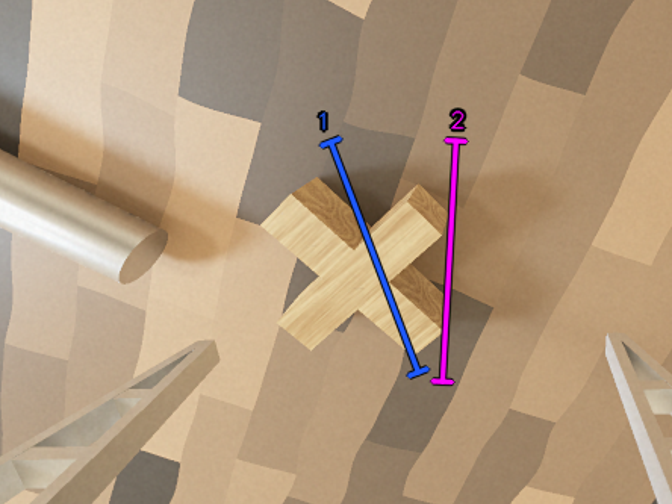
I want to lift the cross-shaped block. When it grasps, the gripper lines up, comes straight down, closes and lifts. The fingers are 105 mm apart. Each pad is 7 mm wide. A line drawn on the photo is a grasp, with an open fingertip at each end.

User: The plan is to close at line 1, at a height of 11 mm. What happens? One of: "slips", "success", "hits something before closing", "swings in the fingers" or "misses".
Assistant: success
